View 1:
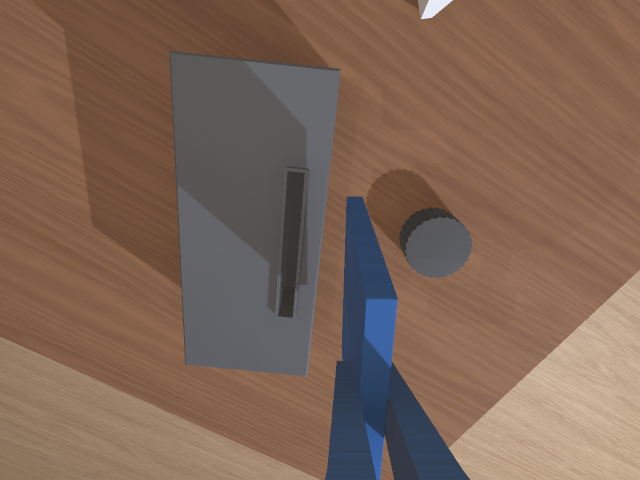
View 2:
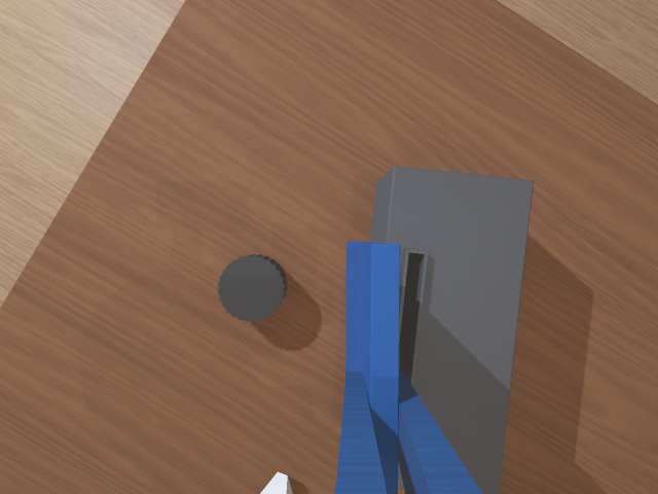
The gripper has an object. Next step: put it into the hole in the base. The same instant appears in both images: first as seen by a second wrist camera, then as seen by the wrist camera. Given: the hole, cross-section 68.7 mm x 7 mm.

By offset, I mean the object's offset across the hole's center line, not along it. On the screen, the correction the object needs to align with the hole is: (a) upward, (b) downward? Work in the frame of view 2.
(b) downward
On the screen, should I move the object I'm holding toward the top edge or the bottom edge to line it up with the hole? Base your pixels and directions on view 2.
bottom
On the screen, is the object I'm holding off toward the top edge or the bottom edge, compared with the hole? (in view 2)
top
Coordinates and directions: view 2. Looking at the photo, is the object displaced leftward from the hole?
Yes
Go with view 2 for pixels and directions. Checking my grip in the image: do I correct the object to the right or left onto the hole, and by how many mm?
Right, 25.8 mm
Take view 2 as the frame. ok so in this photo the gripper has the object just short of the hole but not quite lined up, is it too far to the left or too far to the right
too far to the left
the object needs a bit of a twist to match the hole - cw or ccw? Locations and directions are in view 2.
cw
